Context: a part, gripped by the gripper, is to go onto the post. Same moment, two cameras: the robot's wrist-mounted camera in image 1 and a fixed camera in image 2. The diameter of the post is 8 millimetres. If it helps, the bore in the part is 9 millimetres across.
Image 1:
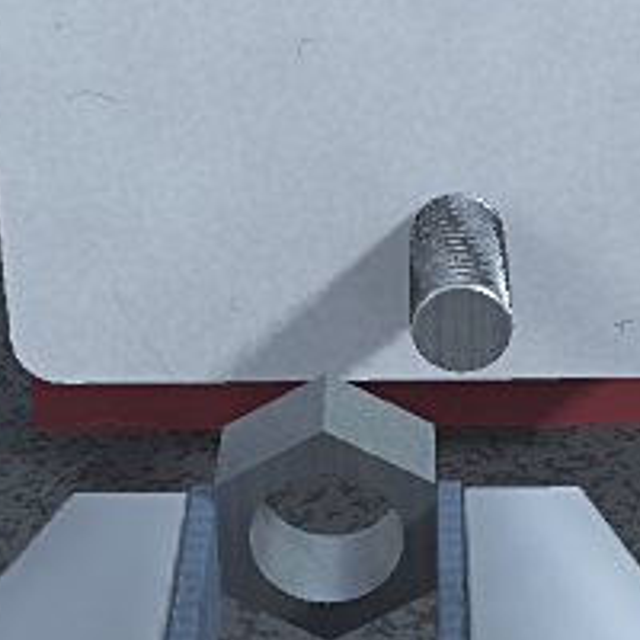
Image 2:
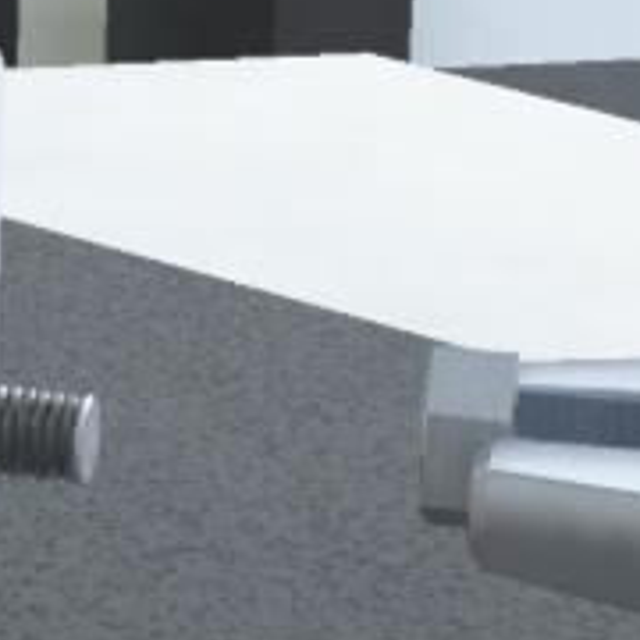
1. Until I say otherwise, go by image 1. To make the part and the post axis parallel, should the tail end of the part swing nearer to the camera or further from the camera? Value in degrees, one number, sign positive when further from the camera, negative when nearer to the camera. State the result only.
0.1

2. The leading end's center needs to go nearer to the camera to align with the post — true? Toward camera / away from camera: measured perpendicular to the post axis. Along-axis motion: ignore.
No

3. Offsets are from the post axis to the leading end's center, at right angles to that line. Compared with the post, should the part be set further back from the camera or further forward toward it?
Further back

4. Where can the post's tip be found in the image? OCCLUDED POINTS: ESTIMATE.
(461, 329)

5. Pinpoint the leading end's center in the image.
(330, 475)

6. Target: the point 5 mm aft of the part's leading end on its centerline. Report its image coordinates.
(327, 521)

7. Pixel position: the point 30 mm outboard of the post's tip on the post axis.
(473, 562)

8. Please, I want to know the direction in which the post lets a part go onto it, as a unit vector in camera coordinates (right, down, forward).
[0.00, -0.41, 0.91]

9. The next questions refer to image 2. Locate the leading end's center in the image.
(427, 434)

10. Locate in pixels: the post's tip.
(90, 440)

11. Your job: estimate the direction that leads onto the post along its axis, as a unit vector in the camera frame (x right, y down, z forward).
[-0.98, -0.07, 0.19]

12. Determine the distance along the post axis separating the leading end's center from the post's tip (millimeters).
29.6

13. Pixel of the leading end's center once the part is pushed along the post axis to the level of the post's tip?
(67, 397)

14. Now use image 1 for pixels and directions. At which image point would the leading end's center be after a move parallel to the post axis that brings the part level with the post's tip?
(343, 256)

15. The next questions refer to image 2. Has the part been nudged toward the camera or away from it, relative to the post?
Toward it

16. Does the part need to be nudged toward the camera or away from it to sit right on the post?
Away from it
